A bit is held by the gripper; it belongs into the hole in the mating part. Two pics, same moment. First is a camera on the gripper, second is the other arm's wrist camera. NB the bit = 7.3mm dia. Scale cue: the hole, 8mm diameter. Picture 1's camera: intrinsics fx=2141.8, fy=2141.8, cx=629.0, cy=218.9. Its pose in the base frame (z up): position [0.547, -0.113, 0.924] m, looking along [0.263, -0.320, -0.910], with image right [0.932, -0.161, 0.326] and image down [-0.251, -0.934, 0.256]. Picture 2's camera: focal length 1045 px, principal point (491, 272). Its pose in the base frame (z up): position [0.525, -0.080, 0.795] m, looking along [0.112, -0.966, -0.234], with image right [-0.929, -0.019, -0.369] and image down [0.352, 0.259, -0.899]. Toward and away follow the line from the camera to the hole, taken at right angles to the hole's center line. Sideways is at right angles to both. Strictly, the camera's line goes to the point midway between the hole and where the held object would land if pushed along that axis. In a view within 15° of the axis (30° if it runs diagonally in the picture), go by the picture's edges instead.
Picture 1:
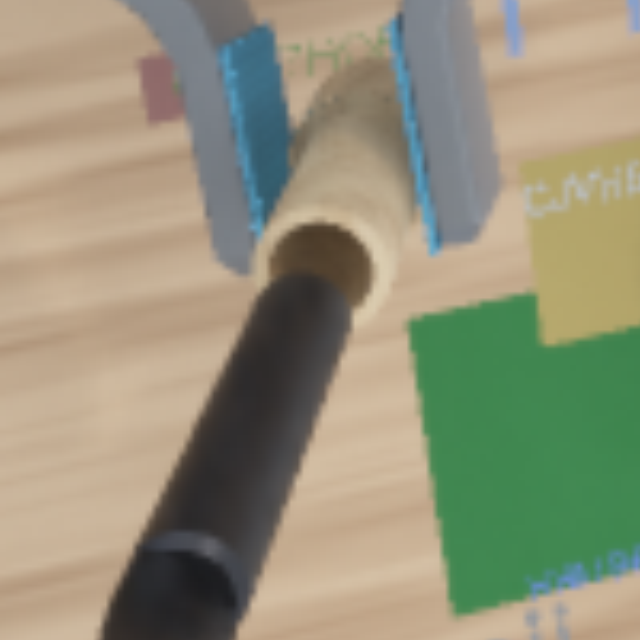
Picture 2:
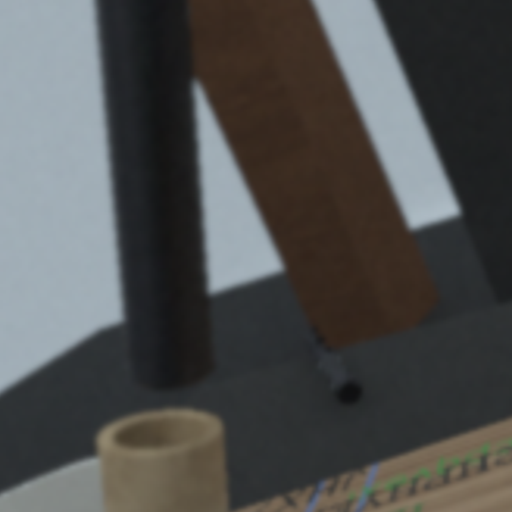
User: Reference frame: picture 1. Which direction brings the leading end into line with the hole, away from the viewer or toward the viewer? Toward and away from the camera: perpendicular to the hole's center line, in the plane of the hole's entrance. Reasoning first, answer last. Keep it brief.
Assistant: Picture 1: leading end at (304, 313), hole at (321, 271)
Picture 2: leading end at (172, 379), hole at (160, 431)
Let g be the gap along the axis, d the offset away from picture 1's camera, and s the offset to the right in picture 1
s ≈ 0.1 mm
In picture 1 it looks 3.3 mm out along the axis: 0.41 g + 0.91 d = 3.3
In picture 2 it looks 4.4 mm out along the axis: 0.94 g + 0.21 d + 0.28 s = 4.4
Solving: g = 4.3 mm, d = 1.7 mm
Answer: toward
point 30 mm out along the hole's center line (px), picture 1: (242, 455)
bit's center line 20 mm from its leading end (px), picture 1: (251, 437)
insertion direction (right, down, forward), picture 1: [0.03, -0.36, 0.93]
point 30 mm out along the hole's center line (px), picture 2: (131, 81)
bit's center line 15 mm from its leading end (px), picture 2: (158, 209)
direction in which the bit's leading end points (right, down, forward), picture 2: [0.01, 0.97, 0.23]
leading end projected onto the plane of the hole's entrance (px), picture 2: (176, 425)
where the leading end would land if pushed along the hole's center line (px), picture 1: (314, 290)
